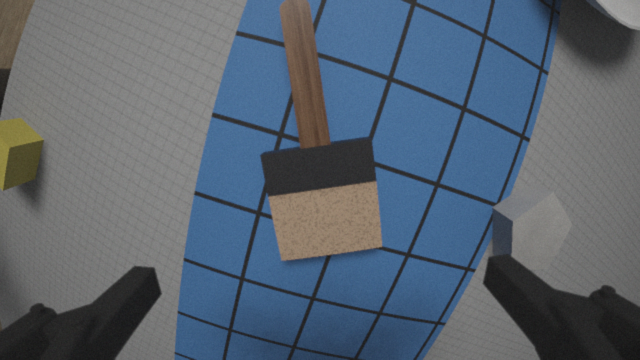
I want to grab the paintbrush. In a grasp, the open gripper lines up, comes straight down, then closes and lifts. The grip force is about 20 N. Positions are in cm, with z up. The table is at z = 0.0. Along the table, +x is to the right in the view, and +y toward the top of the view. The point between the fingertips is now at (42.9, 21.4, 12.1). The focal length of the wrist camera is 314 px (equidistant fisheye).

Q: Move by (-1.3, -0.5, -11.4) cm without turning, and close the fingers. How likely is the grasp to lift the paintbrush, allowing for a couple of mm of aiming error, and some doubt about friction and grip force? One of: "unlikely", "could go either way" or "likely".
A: could go either way

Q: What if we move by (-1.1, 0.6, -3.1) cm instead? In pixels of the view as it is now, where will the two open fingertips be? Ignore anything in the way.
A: (165, 224) and (426, 218)

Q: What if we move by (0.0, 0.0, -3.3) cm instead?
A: (193, 238) and (447, 230)

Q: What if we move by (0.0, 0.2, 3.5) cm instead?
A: (95, 351) and (553, 336)

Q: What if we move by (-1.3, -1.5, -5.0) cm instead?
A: (186, 251) and (402, 247)

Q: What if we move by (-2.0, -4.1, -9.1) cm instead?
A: (206, 259) and (369, 257)

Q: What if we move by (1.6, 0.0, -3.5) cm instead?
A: (233, 237) and (479, 226)

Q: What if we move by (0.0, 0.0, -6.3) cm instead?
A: (215, 213) and (423, 206)
